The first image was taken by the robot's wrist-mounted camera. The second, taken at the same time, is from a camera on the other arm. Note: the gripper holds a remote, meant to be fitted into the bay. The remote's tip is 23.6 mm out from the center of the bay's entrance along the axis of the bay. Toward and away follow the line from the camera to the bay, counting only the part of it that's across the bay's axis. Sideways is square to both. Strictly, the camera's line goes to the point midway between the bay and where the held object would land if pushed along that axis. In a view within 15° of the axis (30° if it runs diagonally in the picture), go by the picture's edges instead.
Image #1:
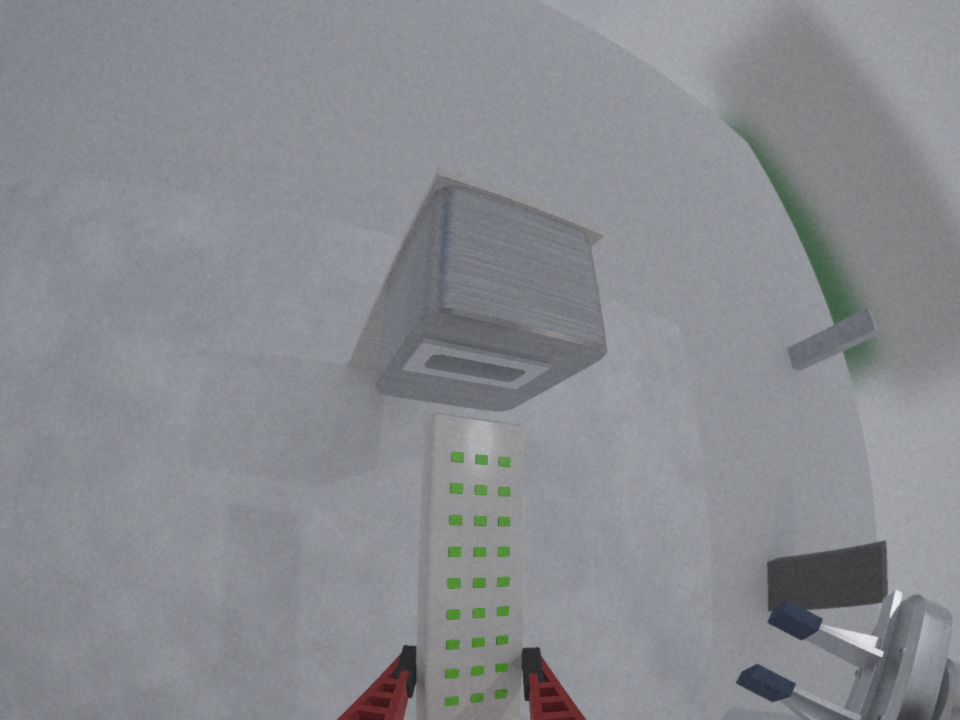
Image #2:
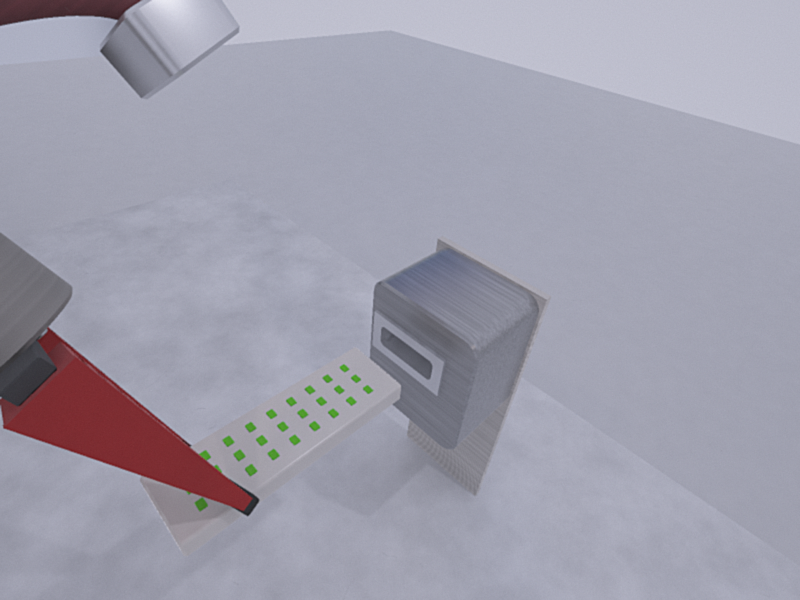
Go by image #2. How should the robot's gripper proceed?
It's lined up and straight, so slide it straight in.
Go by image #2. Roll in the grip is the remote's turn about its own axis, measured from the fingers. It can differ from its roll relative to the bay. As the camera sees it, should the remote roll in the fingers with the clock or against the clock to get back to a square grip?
against the clock
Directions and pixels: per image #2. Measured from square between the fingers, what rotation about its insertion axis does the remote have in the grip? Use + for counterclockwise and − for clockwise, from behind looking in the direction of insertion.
-28°
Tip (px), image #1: (475, 421)
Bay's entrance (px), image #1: (475, 369)
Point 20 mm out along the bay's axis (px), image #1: (475, 413)
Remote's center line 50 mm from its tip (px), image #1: (472, 543)
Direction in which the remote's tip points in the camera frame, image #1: [0.02, -0.91, 0.40]
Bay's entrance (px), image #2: (405, 352)
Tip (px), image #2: (377, 371)
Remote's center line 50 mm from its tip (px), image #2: (308, 418)
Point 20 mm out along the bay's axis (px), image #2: (382, 368)
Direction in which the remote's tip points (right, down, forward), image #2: [0.71, -0.40, 0.58]
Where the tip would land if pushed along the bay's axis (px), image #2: (405, 352)
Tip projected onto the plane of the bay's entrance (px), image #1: (475, 369)
